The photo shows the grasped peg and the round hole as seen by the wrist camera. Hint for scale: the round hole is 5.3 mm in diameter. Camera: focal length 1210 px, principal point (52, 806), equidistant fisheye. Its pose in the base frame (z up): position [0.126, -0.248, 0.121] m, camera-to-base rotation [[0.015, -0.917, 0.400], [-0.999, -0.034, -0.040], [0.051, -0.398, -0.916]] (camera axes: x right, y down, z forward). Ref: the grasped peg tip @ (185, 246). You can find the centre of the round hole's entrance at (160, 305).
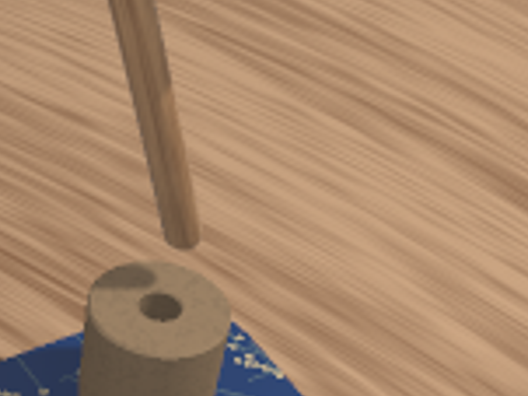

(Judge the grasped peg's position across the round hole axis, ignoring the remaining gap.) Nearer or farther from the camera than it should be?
farther

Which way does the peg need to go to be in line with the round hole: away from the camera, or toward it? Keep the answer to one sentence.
It needs to go toward the camera.

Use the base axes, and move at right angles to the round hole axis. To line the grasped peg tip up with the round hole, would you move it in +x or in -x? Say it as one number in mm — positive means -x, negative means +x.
5.5

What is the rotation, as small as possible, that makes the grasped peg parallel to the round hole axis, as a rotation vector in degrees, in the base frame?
[16, 0, 0]

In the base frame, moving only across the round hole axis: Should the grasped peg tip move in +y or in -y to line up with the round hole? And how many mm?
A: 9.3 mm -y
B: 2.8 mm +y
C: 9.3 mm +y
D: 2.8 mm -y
B

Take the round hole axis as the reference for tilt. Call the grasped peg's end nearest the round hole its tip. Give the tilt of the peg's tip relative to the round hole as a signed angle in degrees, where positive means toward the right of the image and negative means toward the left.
+16°

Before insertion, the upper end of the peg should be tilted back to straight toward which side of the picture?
Right

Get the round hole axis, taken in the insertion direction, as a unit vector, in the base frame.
[0.00, 0.00, -1.00]

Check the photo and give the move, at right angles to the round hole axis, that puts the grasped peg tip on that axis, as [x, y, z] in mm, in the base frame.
[-5.5, 2.8, 0.0]

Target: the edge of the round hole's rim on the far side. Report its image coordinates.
(162, 291)

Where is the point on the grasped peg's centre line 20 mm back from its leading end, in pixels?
(157, 114)

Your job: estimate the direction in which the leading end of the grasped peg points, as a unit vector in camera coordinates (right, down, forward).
[0.23, 0.40, 0.89]

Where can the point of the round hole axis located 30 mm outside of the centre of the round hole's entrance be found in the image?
(193, 103)

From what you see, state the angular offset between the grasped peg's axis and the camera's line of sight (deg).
50

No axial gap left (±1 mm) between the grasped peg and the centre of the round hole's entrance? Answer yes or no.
no

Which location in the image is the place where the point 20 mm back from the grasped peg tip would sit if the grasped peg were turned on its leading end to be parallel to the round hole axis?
(209, 113)

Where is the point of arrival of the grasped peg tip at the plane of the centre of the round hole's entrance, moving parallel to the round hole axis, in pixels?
(180, 277)
